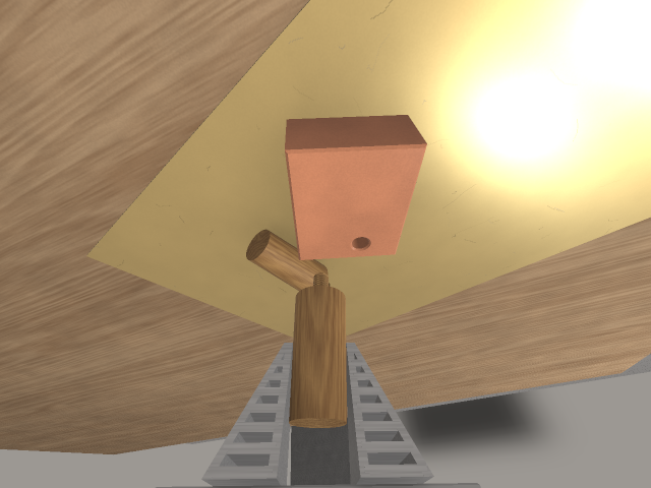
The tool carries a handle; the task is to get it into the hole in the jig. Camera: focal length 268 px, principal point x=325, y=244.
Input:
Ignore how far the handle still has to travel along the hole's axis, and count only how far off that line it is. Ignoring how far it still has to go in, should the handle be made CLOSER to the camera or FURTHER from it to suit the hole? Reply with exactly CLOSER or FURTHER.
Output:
CLOSER
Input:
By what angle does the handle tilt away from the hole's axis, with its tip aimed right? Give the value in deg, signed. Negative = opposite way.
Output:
4
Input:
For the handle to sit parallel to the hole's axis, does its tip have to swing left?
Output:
Yes
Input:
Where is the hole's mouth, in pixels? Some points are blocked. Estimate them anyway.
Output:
x=360, y=244
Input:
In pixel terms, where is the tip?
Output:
x=321, y=277
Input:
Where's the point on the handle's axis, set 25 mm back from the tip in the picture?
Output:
x=320, y=321
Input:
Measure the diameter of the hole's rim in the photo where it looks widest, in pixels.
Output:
17
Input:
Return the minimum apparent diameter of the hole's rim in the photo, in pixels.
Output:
11
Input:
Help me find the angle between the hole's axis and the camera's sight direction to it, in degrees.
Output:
49
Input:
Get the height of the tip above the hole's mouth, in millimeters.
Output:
11.6
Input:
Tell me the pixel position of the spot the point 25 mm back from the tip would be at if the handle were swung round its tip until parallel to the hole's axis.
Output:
x=324, y=321
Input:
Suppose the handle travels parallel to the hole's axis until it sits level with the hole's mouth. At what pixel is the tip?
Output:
x=319, y=259
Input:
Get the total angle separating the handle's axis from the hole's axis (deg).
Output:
4
